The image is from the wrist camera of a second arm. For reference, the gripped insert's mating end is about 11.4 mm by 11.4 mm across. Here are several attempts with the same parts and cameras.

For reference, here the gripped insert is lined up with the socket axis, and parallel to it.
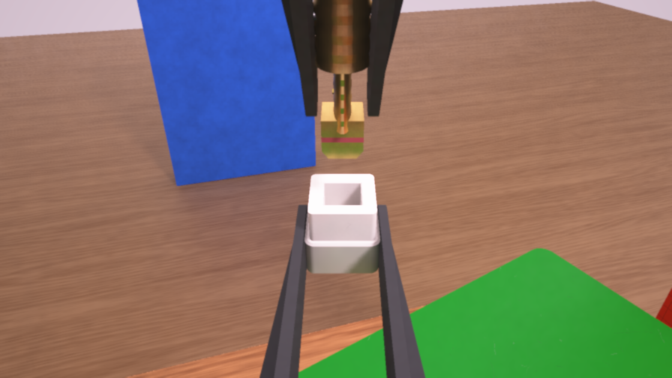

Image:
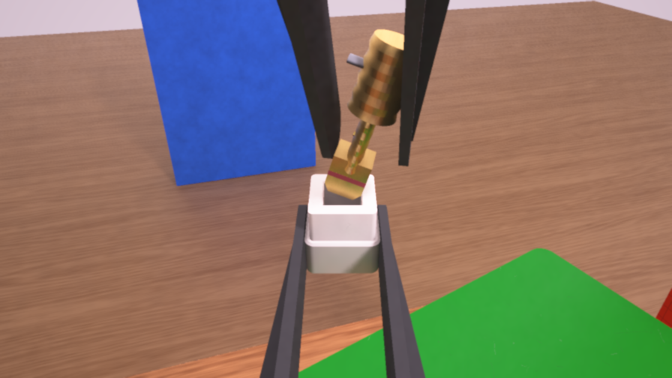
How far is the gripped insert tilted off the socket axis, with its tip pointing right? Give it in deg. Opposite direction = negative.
-17.6
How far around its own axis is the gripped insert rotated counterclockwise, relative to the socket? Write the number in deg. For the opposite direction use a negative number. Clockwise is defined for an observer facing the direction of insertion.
-10.5
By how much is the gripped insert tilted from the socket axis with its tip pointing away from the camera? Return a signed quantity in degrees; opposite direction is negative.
-2.4
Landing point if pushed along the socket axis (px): [342, 193]
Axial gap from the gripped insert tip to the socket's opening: 1.7 mm

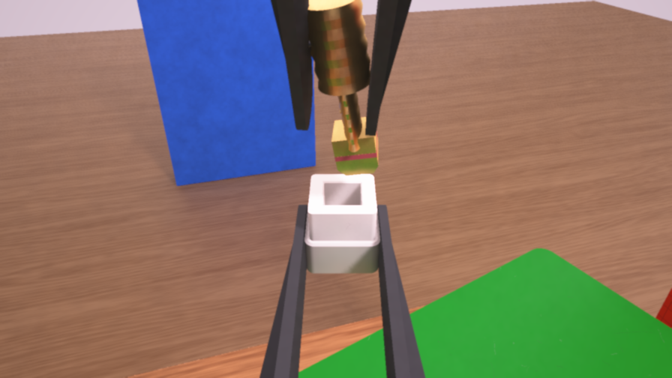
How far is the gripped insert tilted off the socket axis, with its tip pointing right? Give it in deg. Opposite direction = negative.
9.6
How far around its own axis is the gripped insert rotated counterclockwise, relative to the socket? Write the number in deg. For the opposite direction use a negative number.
-3.7
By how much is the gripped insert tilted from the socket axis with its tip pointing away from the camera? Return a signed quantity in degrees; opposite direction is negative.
0.8
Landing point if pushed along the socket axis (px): [359, 196]
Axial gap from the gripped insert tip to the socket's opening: 11.0 mm

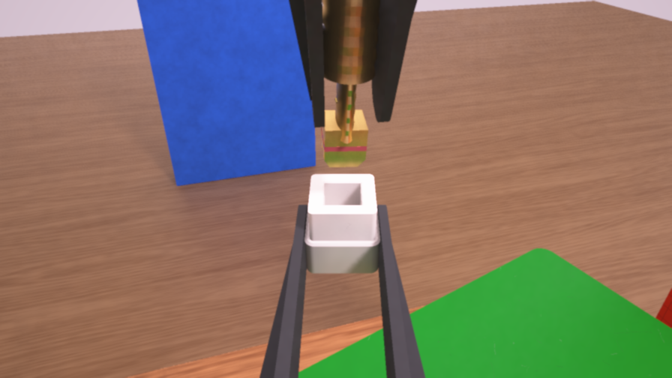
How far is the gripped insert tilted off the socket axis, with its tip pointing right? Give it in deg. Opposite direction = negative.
-2.9
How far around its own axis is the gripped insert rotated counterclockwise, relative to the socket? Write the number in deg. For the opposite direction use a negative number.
6.7
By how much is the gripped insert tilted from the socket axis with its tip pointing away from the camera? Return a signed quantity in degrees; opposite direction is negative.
0.7
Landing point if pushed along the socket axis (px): [342, 195]
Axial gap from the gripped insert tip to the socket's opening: 13.2 mm

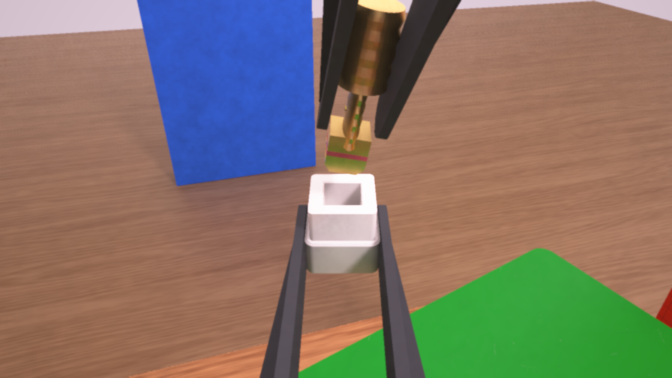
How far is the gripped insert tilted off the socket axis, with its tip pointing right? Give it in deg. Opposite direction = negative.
-10.4
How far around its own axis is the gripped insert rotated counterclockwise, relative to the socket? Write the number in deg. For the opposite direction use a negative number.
0.0
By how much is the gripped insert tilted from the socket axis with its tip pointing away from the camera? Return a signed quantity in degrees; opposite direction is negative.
0.3
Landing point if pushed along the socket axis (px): [342, 192]
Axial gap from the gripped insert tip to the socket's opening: 10.0 mm

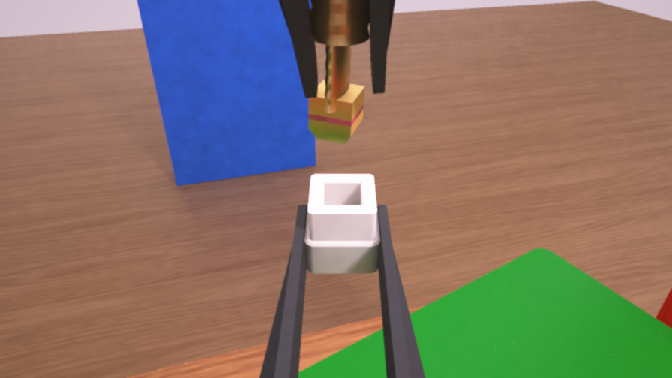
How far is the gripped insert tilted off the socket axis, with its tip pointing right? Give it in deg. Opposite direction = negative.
-2.4
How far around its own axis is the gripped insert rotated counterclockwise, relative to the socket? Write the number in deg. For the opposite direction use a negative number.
-17.6
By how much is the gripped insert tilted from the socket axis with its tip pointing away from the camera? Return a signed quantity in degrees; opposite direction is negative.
-1.6
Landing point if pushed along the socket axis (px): [336, 201]
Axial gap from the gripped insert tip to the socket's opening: 22.8 mm

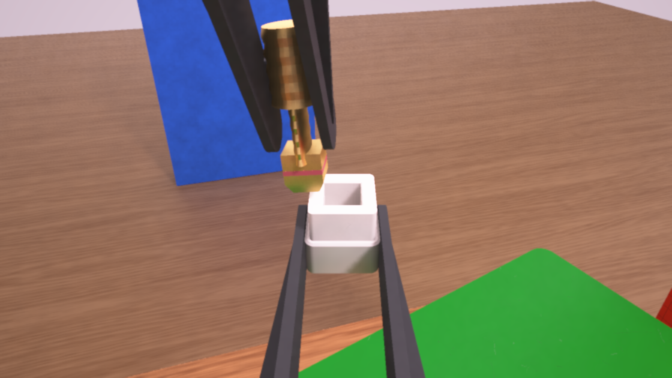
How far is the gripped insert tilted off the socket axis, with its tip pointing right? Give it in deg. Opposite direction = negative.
4.5
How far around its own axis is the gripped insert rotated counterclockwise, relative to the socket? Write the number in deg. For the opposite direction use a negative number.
-4.4
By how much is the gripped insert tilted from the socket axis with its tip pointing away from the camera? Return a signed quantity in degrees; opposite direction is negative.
-9.3
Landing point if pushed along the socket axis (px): [308, 193]
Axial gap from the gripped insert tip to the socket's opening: 2.7 mm

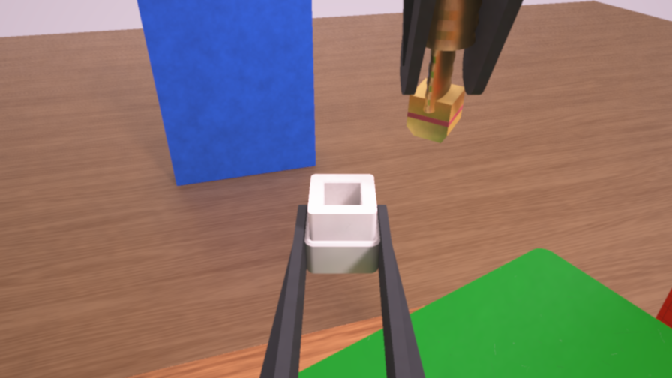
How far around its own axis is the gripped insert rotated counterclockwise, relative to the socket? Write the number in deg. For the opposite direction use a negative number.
-29.4
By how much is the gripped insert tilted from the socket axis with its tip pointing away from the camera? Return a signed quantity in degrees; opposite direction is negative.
1.8
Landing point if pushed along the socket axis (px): [424, 193]
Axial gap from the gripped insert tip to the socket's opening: 21.3 mm
